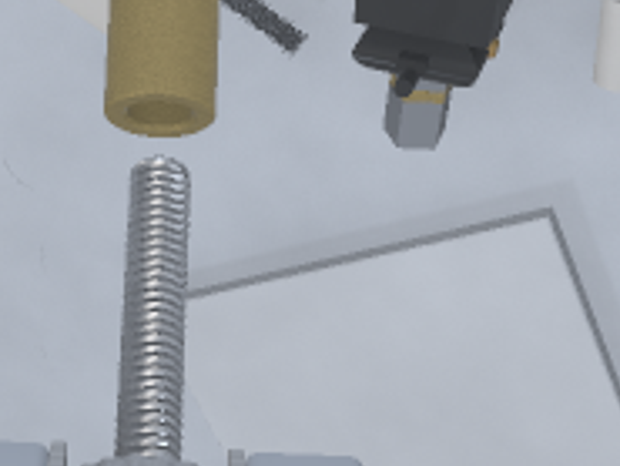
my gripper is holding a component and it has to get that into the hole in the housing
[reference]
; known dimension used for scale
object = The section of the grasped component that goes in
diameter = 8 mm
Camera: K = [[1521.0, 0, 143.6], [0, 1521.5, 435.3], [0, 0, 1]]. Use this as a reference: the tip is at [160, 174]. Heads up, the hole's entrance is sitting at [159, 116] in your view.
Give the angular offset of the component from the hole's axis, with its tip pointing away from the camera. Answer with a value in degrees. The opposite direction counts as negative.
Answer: 17

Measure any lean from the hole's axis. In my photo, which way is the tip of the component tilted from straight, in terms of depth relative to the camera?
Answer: Away from the camera

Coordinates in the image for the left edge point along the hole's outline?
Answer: [126, 115]

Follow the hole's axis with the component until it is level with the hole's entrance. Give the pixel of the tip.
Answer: [163, 105]

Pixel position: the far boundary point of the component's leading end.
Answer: [159, 192]

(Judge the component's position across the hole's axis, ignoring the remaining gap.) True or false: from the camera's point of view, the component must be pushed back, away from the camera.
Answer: True

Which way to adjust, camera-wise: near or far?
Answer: Far.

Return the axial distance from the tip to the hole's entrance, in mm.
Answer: 9.5 mm

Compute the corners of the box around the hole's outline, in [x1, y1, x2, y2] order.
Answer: [126, 103, 192, 130]

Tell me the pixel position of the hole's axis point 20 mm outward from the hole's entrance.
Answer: [153, 260]

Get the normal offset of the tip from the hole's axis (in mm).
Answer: 3.8 mm
